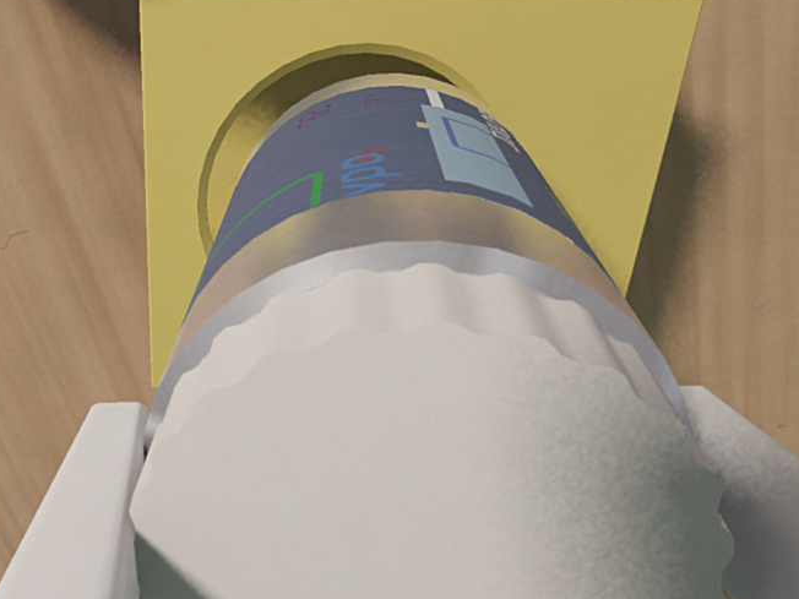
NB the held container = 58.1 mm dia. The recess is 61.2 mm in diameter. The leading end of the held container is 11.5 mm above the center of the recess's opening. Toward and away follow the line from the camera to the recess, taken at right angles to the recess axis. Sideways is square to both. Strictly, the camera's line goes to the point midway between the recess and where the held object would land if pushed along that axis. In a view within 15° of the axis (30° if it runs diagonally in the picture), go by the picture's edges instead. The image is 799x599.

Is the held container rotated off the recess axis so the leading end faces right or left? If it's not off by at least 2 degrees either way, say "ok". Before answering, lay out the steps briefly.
Leading end at (380, 225)
50 mm back along its center line: (391, 345)
If it were straight, that would be at (442, 346)
The difference has a component of 45.3 px left
At about 7.13 px/mm, that's 45.3 / 7.13 = 6.4 mm
Its rear end leans asin(6.4 / 50) = 7° that way, so its leading end points right
=> Right
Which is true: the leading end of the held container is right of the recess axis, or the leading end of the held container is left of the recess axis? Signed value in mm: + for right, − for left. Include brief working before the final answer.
Leading end at (380, 225), recess at (354, 208)
Gap along the axis ≈ 11.5 mm
Pushed straight in, it lands at (370, 205)
Its miss has a component of 15.9 px right
Scale that way ≈ 4.94 px/mm
Offset = 15.9 / 4.94 = 3.2 mm
=> 3.2
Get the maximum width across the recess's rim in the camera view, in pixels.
302 px
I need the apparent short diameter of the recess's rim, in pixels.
276 px
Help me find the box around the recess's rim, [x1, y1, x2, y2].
[208, 55, 502, 337]
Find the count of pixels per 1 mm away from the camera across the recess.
4.5
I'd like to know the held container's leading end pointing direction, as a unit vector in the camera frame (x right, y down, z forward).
[0.13, -0.47, 0.87]
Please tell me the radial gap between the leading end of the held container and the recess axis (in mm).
3.4 mm
